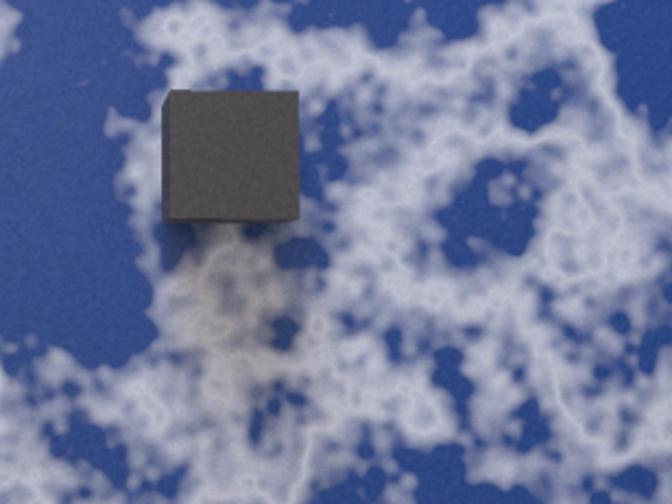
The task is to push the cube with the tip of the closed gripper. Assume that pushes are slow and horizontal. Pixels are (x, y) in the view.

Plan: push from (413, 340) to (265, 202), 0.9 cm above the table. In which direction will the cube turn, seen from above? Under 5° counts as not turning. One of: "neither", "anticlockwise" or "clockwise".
neither
